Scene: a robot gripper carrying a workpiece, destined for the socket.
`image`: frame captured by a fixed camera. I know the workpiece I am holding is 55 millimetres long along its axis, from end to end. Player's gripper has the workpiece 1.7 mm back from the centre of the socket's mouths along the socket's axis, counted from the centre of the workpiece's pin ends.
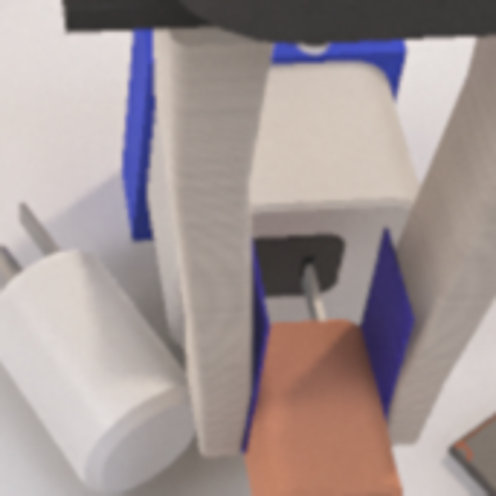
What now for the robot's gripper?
It's lined up and straight, so guide it straight in.
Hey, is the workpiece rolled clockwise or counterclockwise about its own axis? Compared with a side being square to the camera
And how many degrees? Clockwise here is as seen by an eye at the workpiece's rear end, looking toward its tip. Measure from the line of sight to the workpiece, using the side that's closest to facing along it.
13.5 degrees clockwise
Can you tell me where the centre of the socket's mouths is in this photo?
(277, 267)
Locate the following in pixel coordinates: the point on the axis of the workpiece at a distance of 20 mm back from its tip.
(295, 359)
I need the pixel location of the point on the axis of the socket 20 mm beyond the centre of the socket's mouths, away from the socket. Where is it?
(295, 351)
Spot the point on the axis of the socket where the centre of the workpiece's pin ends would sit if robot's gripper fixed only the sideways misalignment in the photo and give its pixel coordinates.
(278, 274)
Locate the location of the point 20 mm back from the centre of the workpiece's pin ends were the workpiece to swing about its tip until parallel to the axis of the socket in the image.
(295, 359)
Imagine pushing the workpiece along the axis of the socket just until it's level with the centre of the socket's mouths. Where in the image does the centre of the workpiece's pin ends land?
(275, 268)
